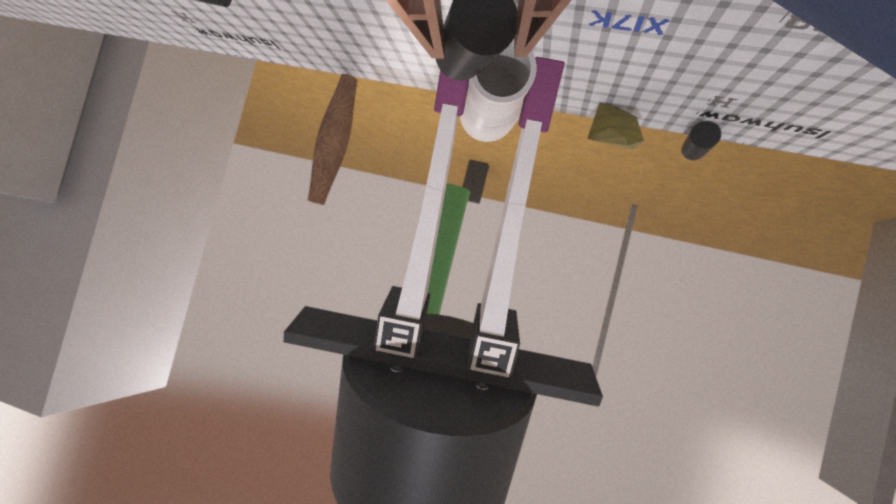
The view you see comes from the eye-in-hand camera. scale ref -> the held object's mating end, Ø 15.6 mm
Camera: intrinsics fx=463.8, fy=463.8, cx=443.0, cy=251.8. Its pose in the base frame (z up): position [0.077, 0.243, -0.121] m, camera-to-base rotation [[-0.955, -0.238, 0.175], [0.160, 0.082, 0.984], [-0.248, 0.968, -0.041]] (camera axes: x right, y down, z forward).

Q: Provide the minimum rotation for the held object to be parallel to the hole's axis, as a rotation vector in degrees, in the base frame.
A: [-3, 2, 11]

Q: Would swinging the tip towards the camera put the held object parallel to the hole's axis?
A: no

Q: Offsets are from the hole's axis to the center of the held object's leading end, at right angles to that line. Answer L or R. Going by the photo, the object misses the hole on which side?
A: L

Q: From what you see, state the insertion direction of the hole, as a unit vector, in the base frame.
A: [0.17, 0.97, -0.15]

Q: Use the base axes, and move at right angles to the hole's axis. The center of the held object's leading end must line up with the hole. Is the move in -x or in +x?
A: -x

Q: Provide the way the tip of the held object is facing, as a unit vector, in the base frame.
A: [0.37, 0.93, -0.10]

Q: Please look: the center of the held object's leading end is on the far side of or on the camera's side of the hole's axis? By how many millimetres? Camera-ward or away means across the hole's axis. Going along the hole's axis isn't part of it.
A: 0.5 mm to the far side
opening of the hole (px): (503, 68)
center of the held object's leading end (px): (459, 54)
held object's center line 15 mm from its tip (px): (472, 36)
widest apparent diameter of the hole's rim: 57 px
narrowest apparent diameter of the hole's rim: 54 px
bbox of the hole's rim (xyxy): [476, 40, 530, 96]
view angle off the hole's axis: 16°
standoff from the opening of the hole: 4.6 mm
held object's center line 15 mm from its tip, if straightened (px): (460, 36)
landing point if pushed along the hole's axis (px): (459, 59)
